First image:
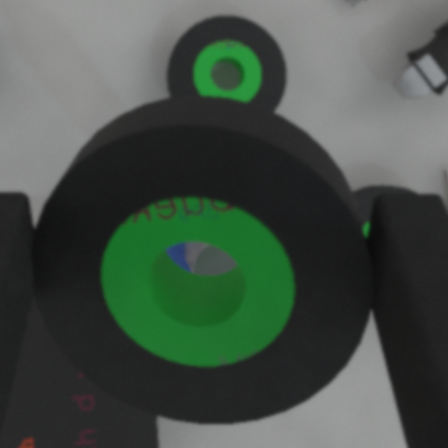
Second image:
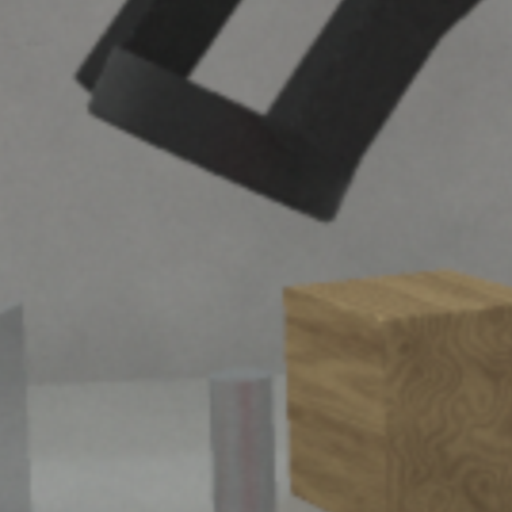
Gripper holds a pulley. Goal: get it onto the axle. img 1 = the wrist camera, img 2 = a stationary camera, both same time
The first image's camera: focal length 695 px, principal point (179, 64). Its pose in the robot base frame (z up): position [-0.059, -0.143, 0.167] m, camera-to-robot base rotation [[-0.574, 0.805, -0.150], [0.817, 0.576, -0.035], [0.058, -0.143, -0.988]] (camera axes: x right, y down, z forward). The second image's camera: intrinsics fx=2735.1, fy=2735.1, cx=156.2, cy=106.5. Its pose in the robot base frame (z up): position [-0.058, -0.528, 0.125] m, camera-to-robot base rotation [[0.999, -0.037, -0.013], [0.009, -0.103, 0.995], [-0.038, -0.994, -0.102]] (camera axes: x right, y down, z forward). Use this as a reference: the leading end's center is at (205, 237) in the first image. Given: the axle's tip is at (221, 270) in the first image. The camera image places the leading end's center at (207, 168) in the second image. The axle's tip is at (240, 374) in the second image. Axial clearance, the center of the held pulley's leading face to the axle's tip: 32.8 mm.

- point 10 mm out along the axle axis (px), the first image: (229, 279)
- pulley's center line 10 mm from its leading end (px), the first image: (196, 282)
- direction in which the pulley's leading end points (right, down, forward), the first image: [0.13, -0.29, 0.95]
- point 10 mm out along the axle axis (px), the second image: (238, 309)
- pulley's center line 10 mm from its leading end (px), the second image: (236, 106)
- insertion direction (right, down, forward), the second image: [0.04, 0.99, 0.10]
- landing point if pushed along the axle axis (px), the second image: (215, 388)
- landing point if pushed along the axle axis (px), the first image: (187, 218)
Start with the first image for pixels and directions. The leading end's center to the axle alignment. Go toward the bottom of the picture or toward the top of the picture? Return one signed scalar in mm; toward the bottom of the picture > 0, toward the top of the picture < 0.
8.9
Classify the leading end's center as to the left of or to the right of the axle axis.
left
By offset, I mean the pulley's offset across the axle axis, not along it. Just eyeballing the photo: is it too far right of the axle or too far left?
It's too far left.
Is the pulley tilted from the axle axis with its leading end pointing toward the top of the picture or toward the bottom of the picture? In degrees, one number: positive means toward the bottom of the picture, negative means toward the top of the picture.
-24.9
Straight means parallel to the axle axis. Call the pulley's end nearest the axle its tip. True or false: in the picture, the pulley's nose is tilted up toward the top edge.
True
